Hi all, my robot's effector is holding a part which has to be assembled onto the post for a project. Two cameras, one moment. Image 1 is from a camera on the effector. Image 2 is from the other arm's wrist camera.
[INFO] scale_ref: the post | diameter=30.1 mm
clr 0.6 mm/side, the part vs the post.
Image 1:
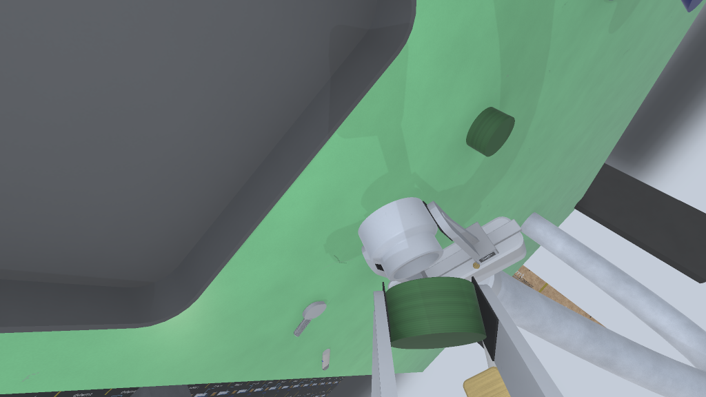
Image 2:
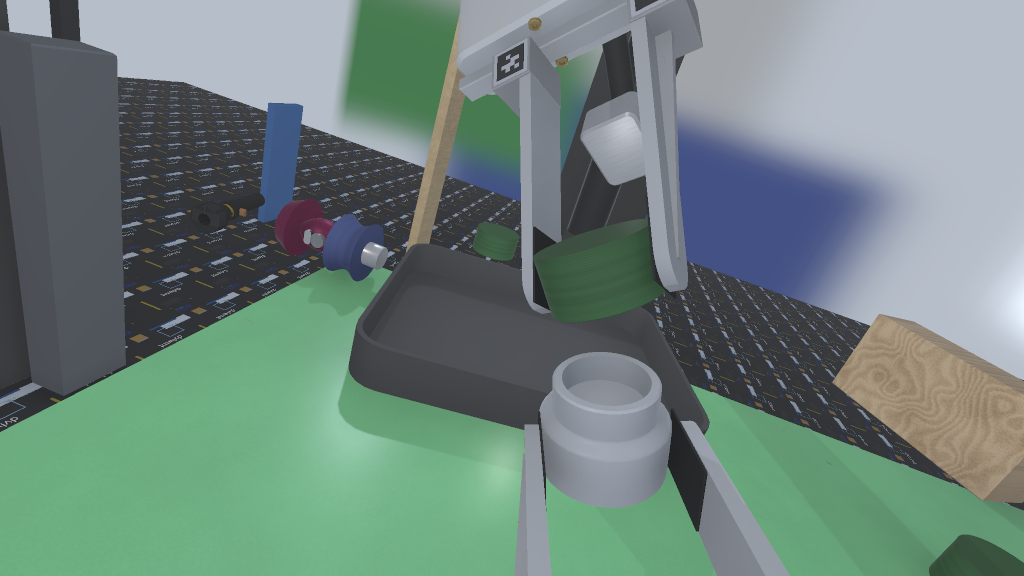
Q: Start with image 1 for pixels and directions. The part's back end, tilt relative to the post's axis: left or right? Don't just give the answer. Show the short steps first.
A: Leading end at (428, 291)
10 mm back along its center line: (432, 316)
If it were straight, that would be at (441, 314)
The difference has a component of 8.2 px left
At about 2.53 px/mm, that's 8.2 / 2.53 = 3.2 mm
Its back end leans asin(3.2 / 10) = 19° that way, so its leading end points right
Answer: Left
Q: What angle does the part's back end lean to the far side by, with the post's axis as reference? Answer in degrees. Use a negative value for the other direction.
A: -8
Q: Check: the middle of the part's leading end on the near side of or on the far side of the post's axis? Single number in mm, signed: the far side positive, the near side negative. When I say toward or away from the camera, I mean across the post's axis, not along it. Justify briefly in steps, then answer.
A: Image 1: leading end at (428, 291), post at (416, 266)
Image 2: leading end at (609, 298), post at (606, 378)
Let g be the gap along the axis, d the offset away from image 1's camera, and s the offset to the right in image 1
s ≈ -0.6 mm
In image 1 it looks 10.9 mm out along the axis: 0.97 g + 0.23 d = 10.9
In image 2 it looks 23.8 mm out along the axis: 0.83 g - 0.55 d = 23.8
Solving: g = 15.8 mm, d = -19.4 mm
Answer: -19.4
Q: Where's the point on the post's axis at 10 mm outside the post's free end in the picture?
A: (426, 285)
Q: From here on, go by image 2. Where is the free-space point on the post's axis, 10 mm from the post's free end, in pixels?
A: (607, 347)
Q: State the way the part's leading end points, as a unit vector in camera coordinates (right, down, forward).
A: [0.32, 0.93, 0.19]
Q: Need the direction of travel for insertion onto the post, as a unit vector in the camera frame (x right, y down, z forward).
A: [0.03, 0.92, 0.39]
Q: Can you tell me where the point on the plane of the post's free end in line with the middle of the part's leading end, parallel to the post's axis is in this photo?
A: (606, 344)
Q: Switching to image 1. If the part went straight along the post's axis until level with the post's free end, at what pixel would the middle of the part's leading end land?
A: (410, 257)
